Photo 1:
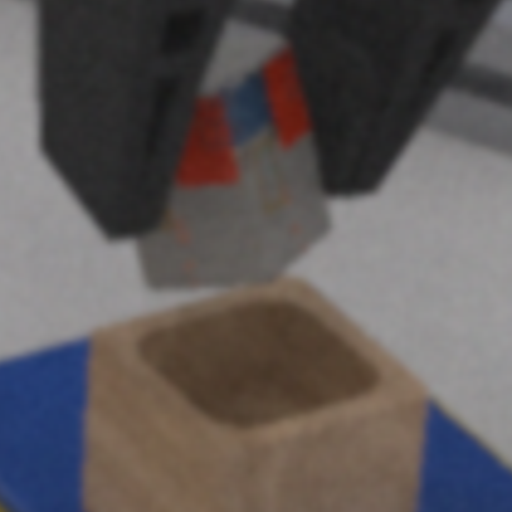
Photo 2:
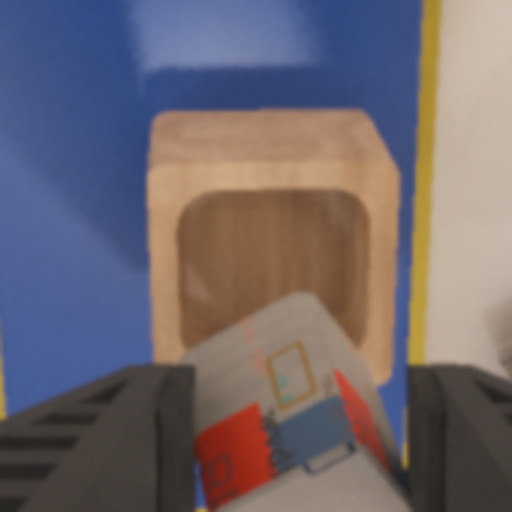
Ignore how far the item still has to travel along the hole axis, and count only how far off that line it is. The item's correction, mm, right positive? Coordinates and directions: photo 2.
1.7 mm

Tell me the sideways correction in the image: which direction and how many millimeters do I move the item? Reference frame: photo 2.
Right, 1.7 mm

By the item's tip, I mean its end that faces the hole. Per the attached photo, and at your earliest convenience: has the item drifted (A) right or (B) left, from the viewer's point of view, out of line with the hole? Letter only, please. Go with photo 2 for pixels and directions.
B

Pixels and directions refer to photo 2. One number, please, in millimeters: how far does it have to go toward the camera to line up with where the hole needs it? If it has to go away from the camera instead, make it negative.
+6.1 mm

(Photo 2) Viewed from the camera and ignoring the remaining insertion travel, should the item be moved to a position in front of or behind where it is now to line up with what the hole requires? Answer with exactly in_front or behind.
in_front

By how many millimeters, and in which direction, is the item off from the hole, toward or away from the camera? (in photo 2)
6.1 mm away from the camera

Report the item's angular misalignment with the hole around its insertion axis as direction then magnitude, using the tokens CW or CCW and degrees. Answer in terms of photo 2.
CCW 32

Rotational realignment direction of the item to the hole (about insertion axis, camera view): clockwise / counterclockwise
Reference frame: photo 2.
clockwise

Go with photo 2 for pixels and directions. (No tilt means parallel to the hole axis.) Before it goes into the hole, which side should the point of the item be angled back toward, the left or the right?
It should be angled back toward the right.

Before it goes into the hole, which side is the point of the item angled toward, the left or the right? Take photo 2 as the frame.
It's angled toward the left.

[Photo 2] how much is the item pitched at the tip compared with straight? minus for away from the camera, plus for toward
+21°

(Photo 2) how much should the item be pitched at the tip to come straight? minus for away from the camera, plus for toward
-21°

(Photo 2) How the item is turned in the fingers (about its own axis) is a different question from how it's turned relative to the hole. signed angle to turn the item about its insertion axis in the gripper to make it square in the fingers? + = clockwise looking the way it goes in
+28°

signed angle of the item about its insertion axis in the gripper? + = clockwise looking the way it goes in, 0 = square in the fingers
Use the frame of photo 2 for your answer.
-28°

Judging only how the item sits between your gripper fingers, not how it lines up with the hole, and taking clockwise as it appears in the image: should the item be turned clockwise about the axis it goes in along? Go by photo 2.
Yes
